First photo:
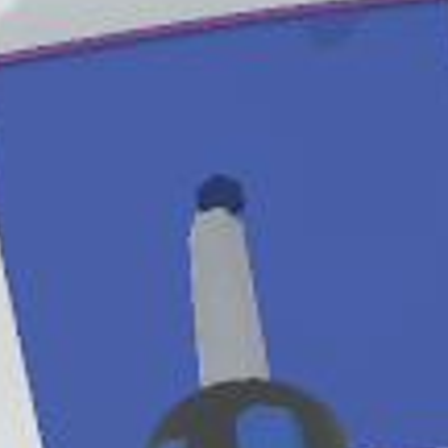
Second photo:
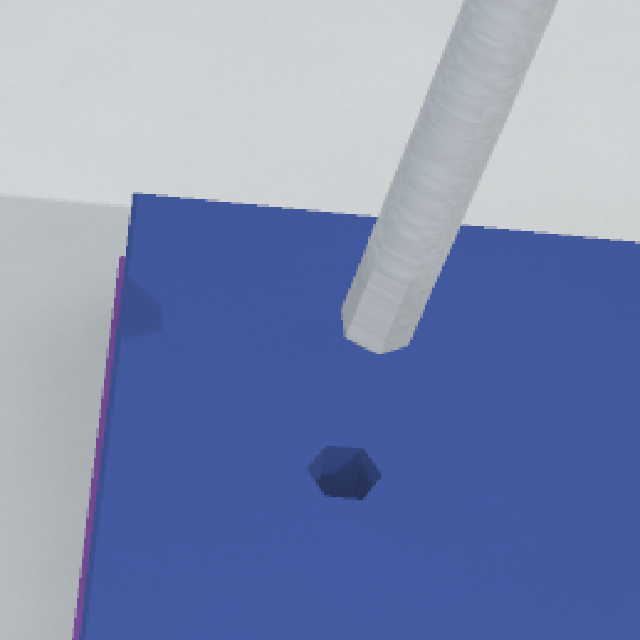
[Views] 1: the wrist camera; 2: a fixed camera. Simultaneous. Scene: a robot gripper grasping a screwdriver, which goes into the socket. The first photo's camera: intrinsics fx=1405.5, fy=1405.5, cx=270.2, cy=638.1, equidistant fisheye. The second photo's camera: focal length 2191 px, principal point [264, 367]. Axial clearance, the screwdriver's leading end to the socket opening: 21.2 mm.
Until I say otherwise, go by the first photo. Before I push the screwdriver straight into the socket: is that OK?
No. Swing the screwdriver's back end 4° left and 8° toward the top of the picture, pivoting on its tip. Roll it 23° counterclockwise, as seen from its back end. Then push it straight in.
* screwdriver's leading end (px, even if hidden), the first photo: [215, 230]
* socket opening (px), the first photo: [220, 198]
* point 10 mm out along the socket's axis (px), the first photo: [218, 212]
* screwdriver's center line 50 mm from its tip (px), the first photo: [239, 410]
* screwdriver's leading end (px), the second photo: [373, 330]
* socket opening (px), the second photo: [344, 472]
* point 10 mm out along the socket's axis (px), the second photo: [357, 407]
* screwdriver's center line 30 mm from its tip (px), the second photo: [476, 83]
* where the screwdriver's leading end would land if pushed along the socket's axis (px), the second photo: [345, 473]
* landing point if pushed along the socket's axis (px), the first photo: [219, 199]
